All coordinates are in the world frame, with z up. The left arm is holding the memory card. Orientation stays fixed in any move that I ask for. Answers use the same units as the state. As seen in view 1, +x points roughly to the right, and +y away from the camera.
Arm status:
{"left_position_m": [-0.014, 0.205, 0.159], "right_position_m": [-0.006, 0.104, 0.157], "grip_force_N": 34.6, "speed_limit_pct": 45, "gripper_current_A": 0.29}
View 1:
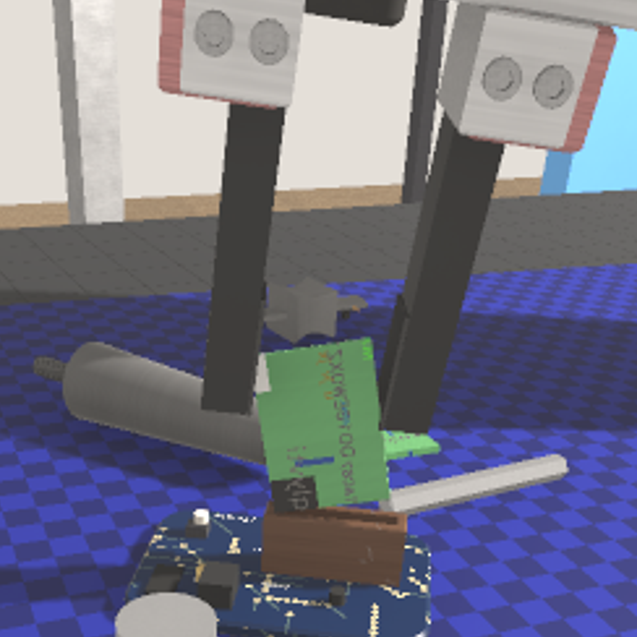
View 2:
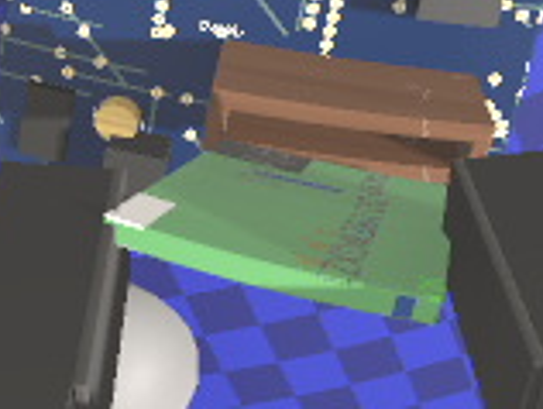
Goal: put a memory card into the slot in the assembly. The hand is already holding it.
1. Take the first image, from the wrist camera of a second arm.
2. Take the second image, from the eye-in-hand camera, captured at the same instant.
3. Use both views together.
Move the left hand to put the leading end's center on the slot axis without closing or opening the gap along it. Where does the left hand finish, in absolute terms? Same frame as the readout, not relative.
[-0.013, 0.207, 0.159]

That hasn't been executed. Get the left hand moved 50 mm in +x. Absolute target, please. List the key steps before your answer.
Now at [-0.014, 0.205, 0.159]
Move by [0.050, 0.000, 0.000]
x: -0.014 + 0.050 = 0.036
y: 0.205 + 0.000 = 0.205
z: 0.159 + 0.000 = 0.159
=> [0.036, 0.205, 0.159]
